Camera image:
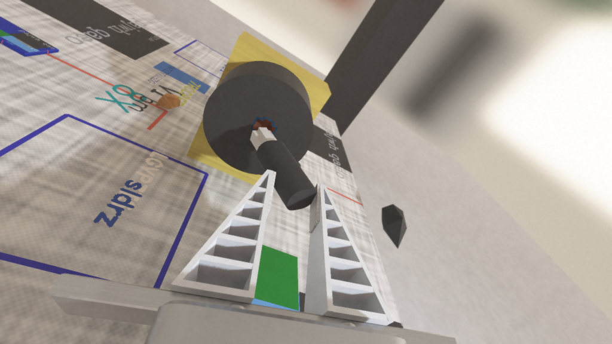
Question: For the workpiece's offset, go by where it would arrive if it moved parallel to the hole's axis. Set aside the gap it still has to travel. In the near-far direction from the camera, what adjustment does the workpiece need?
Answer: Move it nearer the camera.
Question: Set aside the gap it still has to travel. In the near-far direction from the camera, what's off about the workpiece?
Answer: It's too far from the camera.
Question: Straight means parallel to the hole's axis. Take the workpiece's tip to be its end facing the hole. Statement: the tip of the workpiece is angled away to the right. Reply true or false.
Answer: false
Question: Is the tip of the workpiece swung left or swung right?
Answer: It's swung left.
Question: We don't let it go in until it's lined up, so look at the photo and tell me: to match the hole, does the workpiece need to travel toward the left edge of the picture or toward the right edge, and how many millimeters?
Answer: Toward the right edge, 1.5 mm
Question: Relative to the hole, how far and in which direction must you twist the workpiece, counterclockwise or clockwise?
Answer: Twist it 13° clockwise.
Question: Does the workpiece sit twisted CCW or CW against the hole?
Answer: It sits twisted 13° CCW.
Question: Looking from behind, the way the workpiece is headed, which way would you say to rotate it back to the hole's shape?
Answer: Clockwise.
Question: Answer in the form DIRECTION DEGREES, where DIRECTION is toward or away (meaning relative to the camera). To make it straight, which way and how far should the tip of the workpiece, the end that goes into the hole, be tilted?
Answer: away 6
